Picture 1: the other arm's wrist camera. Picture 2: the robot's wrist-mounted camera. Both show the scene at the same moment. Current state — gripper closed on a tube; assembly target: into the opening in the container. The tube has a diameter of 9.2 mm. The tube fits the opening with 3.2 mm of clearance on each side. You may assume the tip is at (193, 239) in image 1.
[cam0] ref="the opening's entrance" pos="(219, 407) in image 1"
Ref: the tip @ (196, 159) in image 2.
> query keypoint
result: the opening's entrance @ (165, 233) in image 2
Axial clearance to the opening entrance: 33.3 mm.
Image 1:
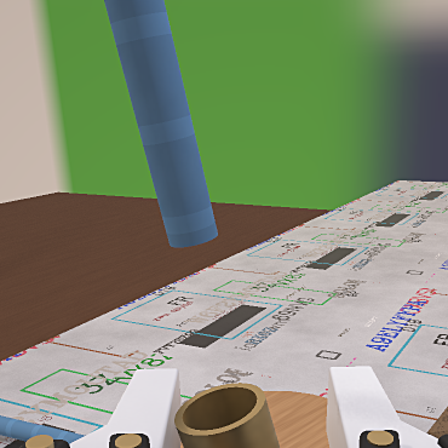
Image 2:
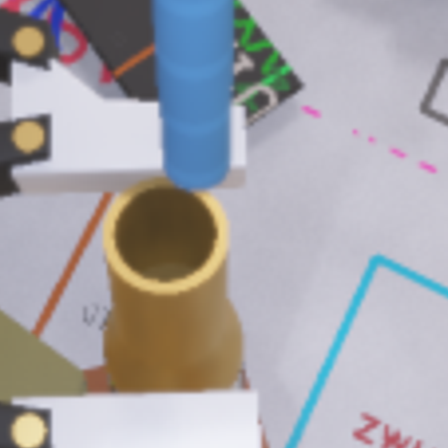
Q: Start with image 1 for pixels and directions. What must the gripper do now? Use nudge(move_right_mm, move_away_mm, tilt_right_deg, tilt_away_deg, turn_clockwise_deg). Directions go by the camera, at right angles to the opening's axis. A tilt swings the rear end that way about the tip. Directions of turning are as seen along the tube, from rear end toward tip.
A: nudge(-5.2, -4.2, -3, 0, 0)
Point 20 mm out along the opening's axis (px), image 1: (190, 319)
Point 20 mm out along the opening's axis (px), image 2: (161, 175)
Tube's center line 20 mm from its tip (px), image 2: (195, 95)
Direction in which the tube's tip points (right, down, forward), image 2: [0.03, 0.53, 0.85]
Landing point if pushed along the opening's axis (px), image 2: (199, 259)
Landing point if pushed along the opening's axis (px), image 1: (240, 390)
